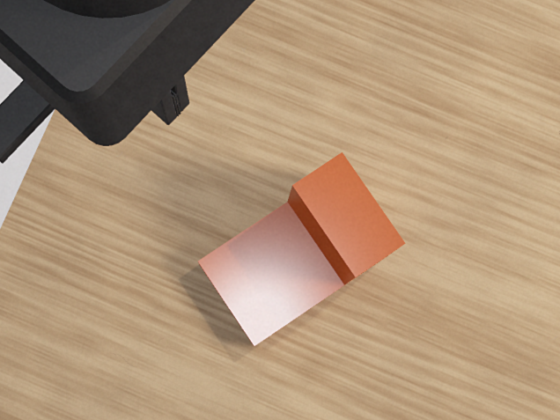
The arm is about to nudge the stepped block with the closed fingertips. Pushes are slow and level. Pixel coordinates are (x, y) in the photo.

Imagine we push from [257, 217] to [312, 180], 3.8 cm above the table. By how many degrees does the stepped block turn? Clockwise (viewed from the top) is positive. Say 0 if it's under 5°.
27

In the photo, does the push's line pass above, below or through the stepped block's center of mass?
Above it
